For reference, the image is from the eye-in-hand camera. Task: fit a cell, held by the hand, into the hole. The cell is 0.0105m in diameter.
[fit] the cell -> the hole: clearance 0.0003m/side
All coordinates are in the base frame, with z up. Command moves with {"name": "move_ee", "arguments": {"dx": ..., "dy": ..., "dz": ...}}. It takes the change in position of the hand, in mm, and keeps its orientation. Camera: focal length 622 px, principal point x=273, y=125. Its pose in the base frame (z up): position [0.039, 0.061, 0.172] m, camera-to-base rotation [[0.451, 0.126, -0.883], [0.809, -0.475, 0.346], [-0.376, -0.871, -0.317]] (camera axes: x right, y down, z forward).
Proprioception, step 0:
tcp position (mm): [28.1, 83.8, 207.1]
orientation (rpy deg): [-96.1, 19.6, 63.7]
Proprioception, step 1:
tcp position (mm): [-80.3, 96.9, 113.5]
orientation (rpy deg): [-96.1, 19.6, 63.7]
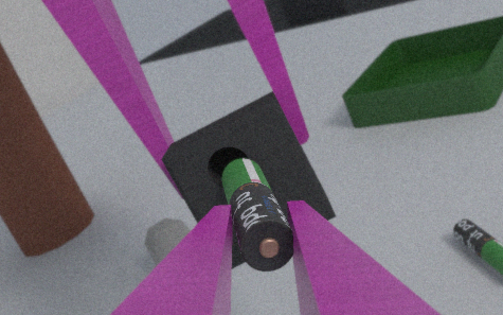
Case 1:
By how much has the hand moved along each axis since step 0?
[-108.4, 13.1, -93.6]
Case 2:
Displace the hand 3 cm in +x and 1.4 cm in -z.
{"name": "move_ee", "arguments": {"dx": 30.0, "dy": 0.0, "dz": -14.0}}
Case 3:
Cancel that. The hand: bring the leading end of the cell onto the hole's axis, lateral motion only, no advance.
{"name": "move_ee", "arguments": {"dx": -1.4, "dy": -1.9, "dz": 3.2}}
